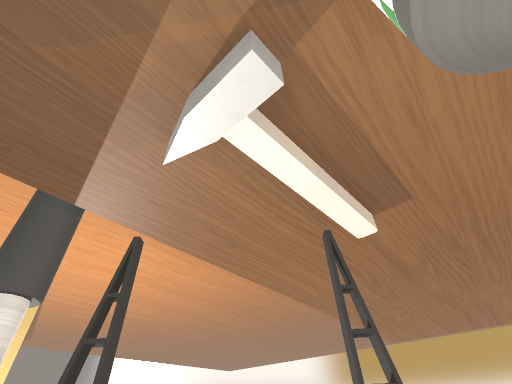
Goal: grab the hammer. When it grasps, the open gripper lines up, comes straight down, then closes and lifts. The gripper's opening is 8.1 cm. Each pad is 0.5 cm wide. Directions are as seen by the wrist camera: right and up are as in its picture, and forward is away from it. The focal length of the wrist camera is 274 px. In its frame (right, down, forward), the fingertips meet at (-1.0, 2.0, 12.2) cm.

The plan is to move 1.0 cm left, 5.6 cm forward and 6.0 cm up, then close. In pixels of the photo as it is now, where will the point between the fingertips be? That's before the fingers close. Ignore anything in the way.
(224, 130)

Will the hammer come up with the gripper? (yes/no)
no

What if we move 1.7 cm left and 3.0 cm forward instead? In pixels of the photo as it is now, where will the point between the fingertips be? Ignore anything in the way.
(206, 226)

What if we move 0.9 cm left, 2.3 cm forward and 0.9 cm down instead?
(219, 245)
